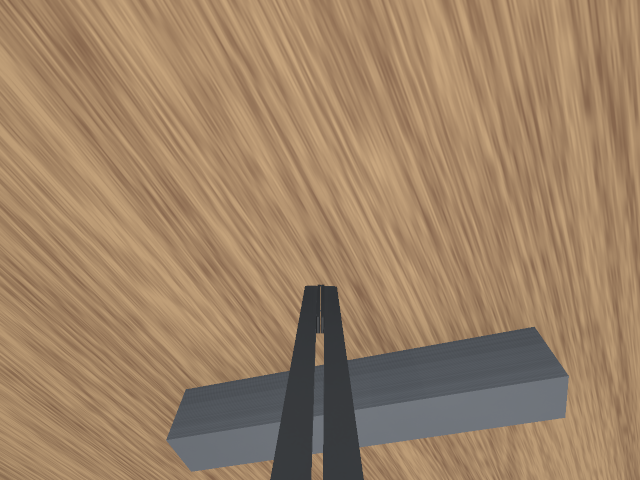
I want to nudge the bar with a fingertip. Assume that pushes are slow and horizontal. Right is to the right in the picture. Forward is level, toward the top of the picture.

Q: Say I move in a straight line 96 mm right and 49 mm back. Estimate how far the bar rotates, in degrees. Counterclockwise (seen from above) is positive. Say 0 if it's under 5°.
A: -11

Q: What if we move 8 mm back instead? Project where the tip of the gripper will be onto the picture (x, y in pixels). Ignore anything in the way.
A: (320, 307)

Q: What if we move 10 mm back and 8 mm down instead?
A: (322, 298)
